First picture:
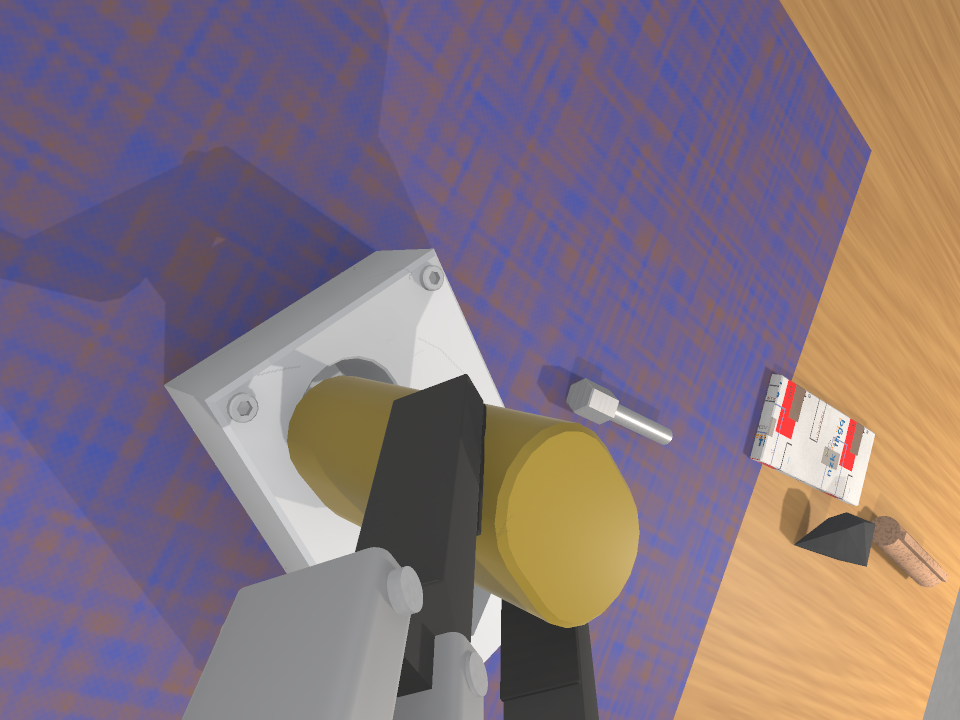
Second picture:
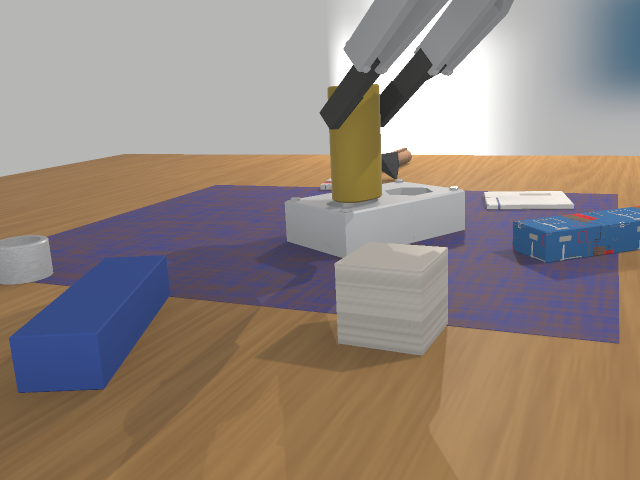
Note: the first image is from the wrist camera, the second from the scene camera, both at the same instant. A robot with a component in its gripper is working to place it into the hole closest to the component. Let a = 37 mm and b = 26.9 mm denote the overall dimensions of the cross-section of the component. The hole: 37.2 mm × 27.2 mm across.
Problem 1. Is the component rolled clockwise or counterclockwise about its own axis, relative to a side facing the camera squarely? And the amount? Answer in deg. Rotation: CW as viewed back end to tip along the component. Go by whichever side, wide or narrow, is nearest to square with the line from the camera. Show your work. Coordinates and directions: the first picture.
Across its tip, its midline runs from [313, 484] to [385, 412]
Square to the camera, that would run from [331, 497] to [369, 398]
So it's rolled about 28° clockwise
Final answer: 28° clockwise

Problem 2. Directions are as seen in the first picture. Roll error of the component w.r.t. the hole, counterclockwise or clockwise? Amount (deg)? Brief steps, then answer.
Across its tip, its midline runs from [313, 484] to [385, 412]
Matched to the hole, that would run from [309, 479] to [389, 417]
So it's rolled about 8° counterclockwise
Final answer: 8° counterclockwise

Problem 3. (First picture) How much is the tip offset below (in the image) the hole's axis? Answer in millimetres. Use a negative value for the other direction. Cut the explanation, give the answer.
+4.4

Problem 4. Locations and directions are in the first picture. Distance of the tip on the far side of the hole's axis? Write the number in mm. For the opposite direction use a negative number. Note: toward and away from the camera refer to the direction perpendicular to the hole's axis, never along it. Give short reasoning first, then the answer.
The first picture: tip at [350, 447], hole at [362, 431]
The second picture: tip at [357, 198], hole at [352, 201]
Let g be the gap along the axis, d the offset away from the first picture's camera, and s the offset downward in the first picture
s ≈ 4.4 mm
In the first picture it looks -1.5 mm out along the axis: 0.53 g + 0.85 d - 0.02 s = -1.5
In the second picture it looks 2.2 mm out along the axis: 0.98 g + 0.18 d - 0.04 s = 2.2
Solving: g = 3.1 mm, d = -3.6 mm
Final answer: -3.6
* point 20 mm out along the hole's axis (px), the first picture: [407, 446]
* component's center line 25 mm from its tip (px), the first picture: [409, 468]
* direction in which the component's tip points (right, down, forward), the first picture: [-0.62, -0.09, 0.78]
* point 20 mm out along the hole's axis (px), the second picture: [351, 172]
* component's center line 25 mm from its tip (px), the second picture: [356, 161]
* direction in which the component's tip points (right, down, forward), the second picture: [0.05, 0.97, 0.24]
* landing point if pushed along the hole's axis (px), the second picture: [357, 202]
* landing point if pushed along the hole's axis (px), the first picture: [344, 445]

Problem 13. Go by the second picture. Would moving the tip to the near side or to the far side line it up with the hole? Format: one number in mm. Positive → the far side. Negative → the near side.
+4.5

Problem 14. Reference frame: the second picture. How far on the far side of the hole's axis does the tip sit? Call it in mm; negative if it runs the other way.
-4.5

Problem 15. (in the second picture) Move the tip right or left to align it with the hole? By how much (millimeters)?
3.5 mm left

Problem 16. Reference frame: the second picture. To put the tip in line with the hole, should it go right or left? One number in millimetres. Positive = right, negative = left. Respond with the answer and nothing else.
-3.5
